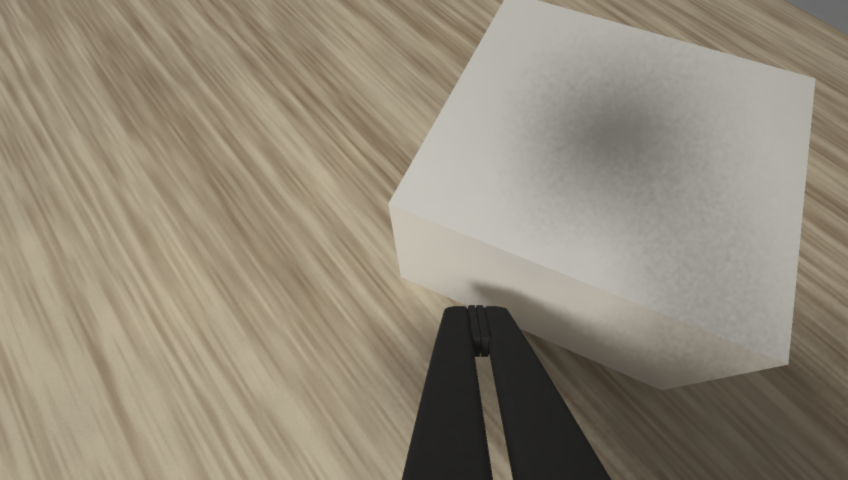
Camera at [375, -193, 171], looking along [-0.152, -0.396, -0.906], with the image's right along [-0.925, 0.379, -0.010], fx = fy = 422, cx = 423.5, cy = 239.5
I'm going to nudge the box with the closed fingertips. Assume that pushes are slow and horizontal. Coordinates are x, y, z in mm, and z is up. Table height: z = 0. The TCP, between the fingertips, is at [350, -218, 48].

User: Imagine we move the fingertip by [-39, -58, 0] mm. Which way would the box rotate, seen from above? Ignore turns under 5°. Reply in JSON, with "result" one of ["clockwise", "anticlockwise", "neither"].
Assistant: {"result": "clockwise"}
